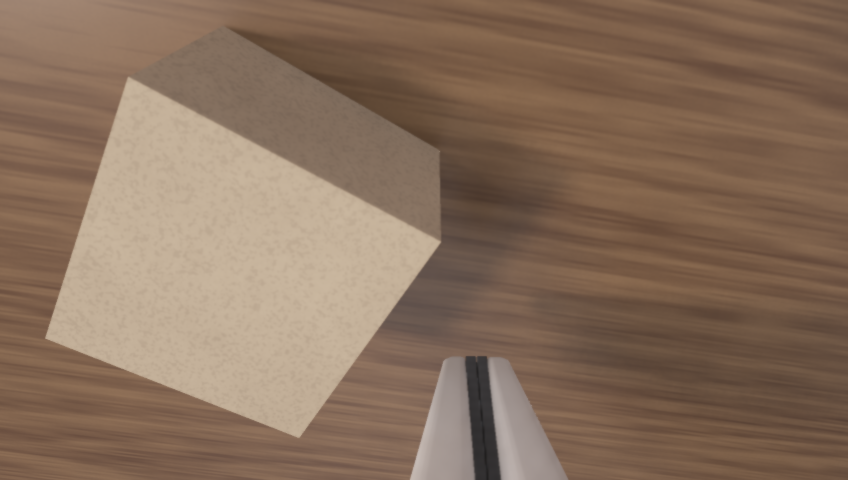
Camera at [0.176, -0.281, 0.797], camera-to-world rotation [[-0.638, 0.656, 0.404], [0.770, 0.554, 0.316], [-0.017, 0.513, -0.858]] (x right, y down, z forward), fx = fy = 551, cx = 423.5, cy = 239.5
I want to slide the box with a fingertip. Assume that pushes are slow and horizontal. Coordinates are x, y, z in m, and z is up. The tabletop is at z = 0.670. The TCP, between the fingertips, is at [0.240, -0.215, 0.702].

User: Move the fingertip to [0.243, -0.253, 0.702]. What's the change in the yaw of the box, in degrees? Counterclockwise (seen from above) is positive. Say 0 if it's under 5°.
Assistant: 0

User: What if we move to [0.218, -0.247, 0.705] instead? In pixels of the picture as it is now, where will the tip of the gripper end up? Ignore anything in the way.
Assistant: [432, 237]
